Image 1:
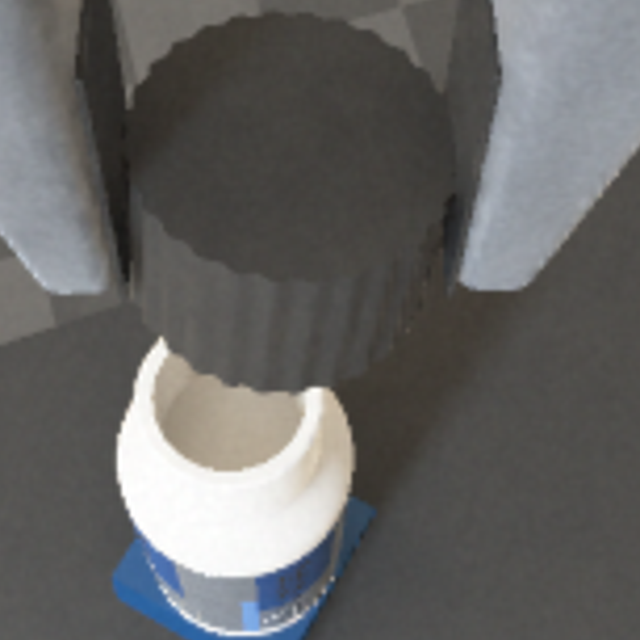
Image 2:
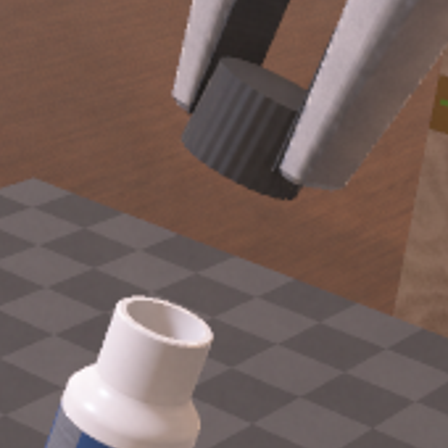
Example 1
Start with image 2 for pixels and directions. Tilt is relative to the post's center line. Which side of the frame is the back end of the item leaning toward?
Right
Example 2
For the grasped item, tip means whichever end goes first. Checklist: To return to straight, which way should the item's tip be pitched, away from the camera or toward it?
The tip should be pitched 2° away from the camera.
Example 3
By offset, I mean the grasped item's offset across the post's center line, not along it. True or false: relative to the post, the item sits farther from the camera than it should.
False
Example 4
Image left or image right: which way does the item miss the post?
Image right
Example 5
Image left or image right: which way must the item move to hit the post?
Image left
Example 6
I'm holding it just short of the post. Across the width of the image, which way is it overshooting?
To the right.
